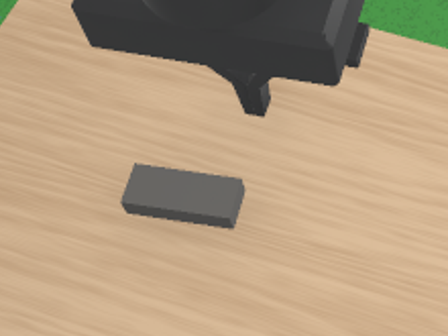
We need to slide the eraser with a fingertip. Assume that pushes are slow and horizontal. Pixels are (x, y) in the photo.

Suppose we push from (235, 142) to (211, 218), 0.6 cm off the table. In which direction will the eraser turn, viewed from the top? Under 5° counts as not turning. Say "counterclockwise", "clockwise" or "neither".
clockwise
